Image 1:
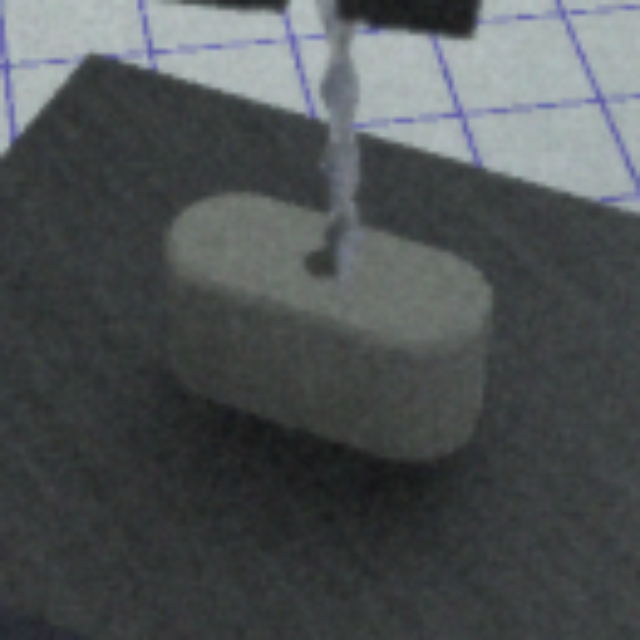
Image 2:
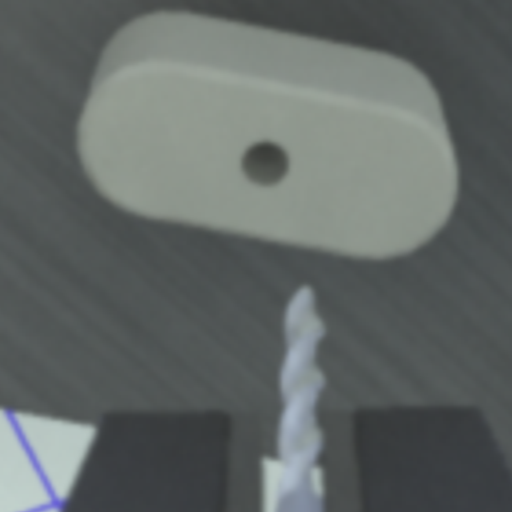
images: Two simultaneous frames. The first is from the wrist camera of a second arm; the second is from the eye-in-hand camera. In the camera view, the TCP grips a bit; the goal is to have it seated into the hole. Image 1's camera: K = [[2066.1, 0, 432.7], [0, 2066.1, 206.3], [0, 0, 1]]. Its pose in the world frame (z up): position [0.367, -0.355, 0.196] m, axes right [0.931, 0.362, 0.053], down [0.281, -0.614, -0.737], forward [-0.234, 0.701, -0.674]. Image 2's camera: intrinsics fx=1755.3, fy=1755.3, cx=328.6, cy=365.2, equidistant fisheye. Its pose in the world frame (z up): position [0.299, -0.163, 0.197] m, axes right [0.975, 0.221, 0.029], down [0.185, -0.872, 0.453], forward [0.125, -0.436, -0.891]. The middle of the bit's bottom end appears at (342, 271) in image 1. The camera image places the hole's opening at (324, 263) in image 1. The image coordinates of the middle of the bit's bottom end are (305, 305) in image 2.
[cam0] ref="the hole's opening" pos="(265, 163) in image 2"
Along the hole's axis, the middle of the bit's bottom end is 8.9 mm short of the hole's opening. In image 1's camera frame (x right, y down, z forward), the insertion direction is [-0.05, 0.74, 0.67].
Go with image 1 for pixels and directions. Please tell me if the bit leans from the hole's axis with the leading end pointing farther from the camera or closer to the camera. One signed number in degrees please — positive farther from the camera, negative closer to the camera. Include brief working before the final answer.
Leading end at (342, 271)
20 mm back along its center line: (339, 113)
If it were straight, that would be at (347, 109)
The difference has a component of 4.7 px closer to the camera
At about 7.3 px/mm, that's 4.7 / 7.3 = 0.6 mm
Its tail end leans asin(0.6 / 20) = 2° that way, so its leading end points farther from the camera
Answer: +2
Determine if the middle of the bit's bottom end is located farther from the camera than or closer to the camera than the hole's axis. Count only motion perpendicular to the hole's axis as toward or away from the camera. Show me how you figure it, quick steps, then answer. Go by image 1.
Image 1: leading end at (342, 271), hole at (324, 263)
Image 2: leading end at (305, 305), hole at (265, 163)
Let g be the gap along the axis, d the offset away from image 1's camera, and s the offset to the right in image 1
s ≈ 1.8 mm
In image 1 it looks -0.7 mm out along the axis: 0.72 g + 0.7 d = -0.7
In image 2 it looks 12.2 mm out along the axis: 0.35 g - 0.92 d - 0.18 s = 12.2
Solving: g = 9.0 mm, d = -10.2 mm
Answer: closer
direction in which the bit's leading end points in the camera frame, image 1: [-0.02, 0.72, 0.70]
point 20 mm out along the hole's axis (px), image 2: (264, 252)
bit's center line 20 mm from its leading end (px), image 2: (302, 423)
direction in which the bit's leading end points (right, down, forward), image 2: [0.00, -0.49, 0.87]
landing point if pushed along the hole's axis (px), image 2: (304, 264)
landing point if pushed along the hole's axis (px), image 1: (340, 337)
